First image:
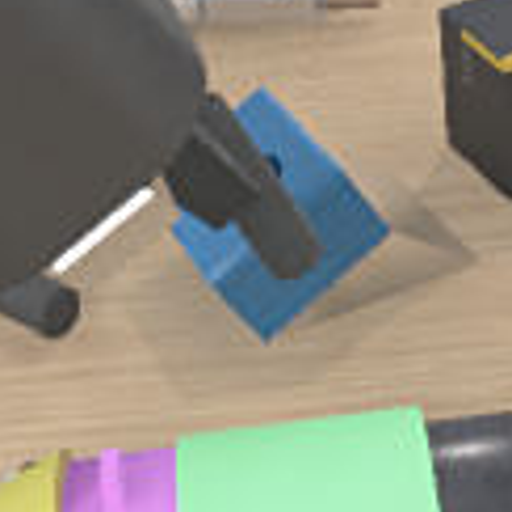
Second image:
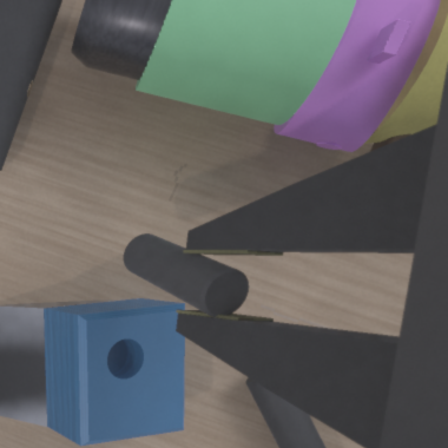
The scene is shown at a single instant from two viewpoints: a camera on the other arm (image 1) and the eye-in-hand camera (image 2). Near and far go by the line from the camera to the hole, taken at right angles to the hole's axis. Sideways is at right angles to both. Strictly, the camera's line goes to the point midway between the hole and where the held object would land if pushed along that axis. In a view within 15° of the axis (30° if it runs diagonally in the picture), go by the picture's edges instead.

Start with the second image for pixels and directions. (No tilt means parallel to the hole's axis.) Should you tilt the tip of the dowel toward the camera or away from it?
toward
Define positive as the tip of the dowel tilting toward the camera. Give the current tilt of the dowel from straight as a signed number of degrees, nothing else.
-2
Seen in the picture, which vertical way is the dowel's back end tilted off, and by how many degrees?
Down, 14°
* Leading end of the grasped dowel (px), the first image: (299, 262)
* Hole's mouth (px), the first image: (257, 177)
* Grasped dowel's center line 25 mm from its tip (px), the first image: (217, 144)
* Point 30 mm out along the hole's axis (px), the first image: (162, 67)
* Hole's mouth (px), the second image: (125, 359)
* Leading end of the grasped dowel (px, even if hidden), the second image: (141, 253)
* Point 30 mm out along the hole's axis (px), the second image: (213, 383)
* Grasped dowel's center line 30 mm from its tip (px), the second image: (220, 291)
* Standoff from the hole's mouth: 1.3 mm
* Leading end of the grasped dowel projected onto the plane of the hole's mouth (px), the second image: (138, 253)
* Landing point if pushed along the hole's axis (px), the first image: (303, 266)
